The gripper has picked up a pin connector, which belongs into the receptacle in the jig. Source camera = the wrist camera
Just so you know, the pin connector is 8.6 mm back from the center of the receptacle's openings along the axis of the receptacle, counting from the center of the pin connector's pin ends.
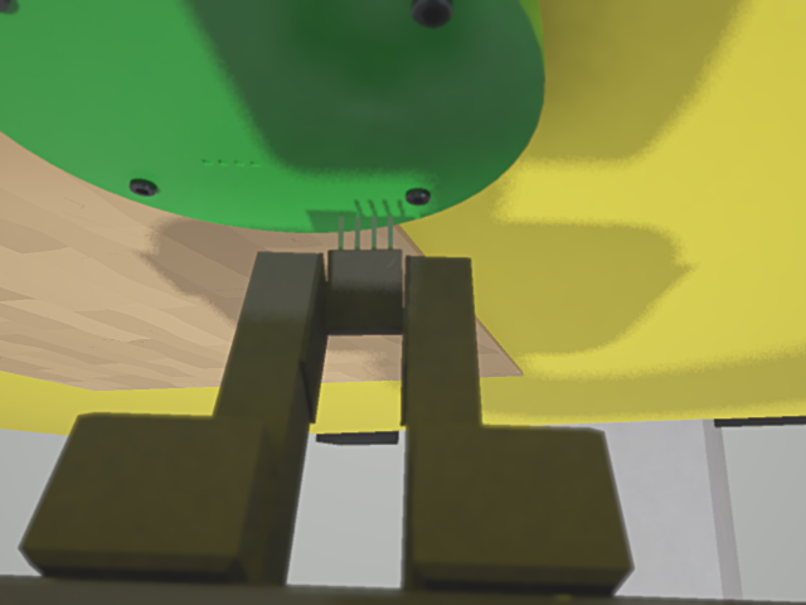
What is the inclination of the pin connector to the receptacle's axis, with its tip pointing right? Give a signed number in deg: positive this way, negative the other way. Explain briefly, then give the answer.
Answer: Tip at (365, 217)
10 mm back along its center line: (365, 277)
If it were straight, that would be at (362, 278)
The difference has a component of 2.3 px right
At about 6.62 px/mm, that's 2.3 / 6.62 = 0.3 mm
Its back end leans asin(0.3 / 10) = 2° that way, so its tip points left
Answer: -2
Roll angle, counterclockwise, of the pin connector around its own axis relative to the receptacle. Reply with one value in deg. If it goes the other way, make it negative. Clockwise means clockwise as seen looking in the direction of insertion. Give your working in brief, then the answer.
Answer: Across its tip, its midline runs from (339, 218) to (392, 217)
Matched to the receptacle, that would run from (338, 218) to (392, 217)
So it's rolled about 1° counterclockwise
Answer: 1
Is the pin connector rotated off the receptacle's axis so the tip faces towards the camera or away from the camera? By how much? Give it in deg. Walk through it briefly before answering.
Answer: If it were straight, the pin connector would be seen about 65° from end-on
It's seen about 62° from end-on
Its back end leans 65 - 62 = 3° towards the camera, so its tip points away from the camera
Answer: 3 degrees away
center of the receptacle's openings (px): (230, 163)
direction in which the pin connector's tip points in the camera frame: [-0.01, -0.94, 0.35]
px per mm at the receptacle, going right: 6.5
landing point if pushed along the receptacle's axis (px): (368, 168)
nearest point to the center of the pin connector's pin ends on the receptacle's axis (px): (224, 212)
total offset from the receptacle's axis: 21.9 mm
